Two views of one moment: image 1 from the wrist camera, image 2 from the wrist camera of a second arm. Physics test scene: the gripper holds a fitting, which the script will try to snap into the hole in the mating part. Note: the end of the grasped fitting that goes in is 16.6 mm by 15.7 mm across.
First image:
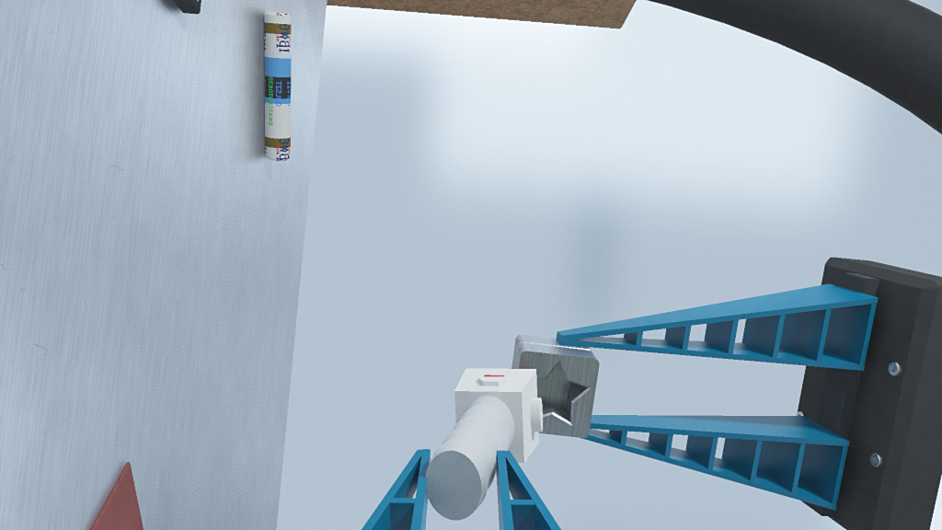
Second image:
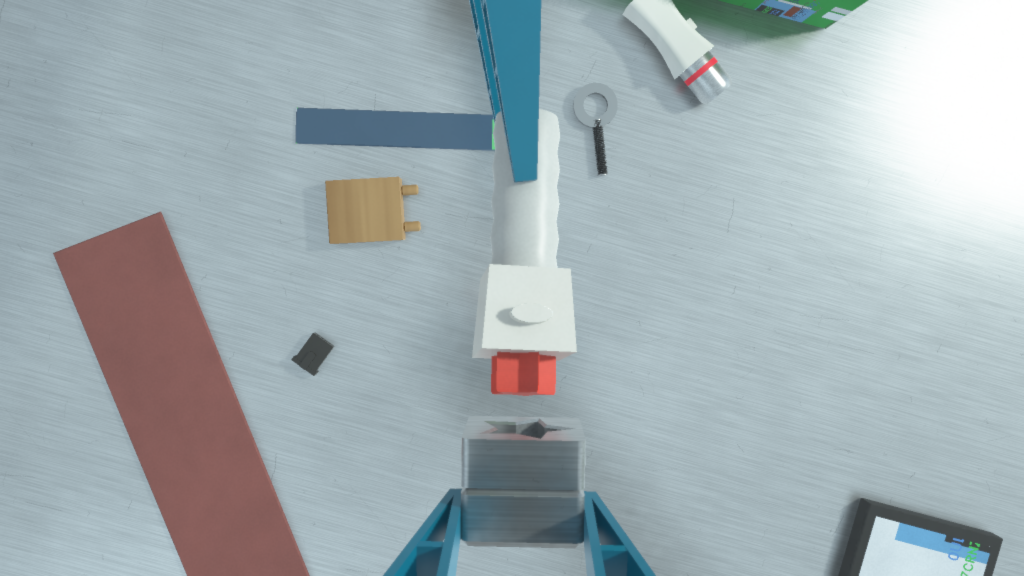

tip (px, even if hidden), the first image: (507, 396)
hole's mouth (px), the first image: (555, 394)
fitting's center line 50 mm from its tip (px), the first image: (474, 450)
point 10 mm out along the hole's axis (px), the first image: (558, 404)
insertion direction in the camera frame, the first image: [-0.01, -0.15, 0.99]
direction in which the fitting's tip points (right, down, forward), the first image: [0.22, -0.11, 0.97]
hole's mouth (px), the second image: (523, 427)
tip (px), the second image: (521, 393)
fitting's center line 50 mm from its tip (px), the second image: (525, 200)
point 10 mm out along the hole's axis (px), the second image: (524, 384)
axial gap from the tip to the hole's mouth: 5.2 mm
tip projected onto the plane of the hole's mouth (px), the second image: (521, 414)
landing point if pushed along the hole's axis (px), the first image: (506, 391)

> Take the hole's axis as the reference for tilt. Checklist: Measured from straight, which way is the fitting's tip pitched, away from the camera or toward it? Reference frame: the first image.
The tip is pitched 6° away from the camera.

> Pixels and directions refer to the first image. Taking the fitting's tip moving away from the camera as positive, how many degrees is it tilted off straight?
6°

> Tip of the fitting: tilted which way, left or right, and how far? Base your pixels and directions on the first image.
12° to the right

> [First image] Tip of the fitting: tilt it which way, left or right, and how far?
12° to the left

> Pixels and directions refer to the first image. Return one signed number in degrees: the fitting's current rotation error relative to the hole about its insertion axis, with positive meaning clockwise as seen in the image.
-10

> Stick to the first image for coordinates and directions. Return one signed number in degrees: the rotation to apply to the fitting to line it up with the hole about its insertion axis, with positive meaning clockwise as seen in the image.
10

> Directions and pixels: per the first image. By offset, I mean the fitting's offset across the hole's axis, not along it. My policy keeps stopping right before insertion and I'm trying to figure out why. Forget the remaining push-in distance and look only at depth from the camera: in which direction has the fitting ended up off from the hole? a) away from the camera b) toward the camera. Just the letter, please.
b

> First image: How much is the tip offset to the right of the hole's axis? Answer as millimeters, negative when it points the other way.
-14.8

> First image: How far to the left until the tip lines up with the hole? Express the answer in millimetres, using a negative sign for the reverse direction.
-14.8

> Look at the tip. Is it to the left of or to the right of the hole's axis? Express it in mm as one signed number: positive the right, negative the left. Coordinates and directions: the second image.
-0.7

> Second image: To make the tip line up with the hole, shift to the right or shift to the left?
right

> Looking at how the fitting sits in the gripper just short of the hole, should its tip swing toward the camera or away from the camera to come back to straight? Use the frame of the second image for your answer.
Its tip should swing 13° away from the camera.

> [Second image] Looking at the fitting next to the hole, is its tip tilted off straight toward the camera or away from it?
Its tip is tilted off toward the camera.
